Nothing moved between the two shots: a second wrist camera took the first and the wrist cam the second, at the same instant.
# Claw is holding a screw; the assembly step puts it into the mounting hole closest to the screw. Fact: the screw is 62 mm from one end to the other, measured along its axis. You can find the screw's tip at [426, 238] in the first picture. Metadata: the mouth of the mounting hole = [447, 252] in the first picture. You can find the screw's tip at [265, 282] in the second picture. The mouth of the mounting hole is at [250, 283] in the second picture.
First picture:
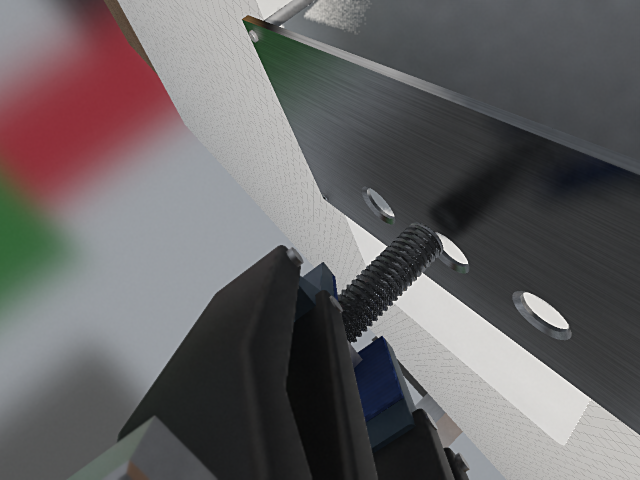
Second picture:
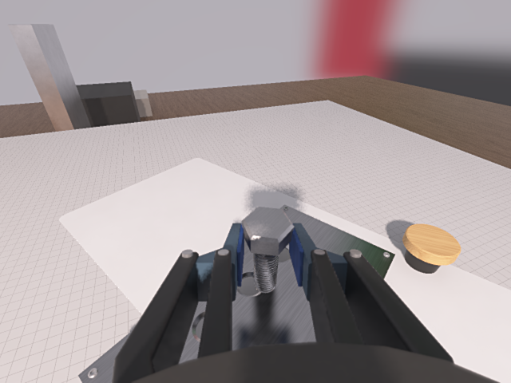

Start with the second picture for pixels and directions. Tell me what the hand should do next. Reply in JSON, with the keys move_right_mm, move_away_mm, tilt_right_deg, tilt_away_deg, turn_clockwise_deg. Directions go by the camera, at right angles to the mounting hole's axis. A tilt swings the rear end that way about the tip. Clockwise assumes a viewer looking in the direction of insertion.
{"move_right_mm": -10.5, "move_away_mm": 2.0, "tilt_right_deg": 0, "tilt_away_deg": 7, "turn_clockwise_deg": 0}
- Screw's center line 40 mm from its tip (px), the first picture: [351, 312]
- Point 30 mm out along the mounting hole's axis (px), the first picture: [390, 305]
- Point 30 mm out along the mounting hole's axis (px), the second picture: [249, 254]
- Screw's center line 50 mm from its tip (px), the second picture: [267, 236]
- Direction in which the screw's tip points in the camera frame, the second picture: [0.00, 0.77, 0.64]
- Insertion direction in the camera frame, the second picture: [0.00, 0.83, 0.55]
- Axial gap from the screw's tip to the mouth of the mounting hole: 4 mm
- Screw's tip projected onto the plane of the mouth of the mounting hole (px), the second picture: [264, 286]
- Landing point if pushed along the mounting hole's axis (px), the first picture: [434, 231]
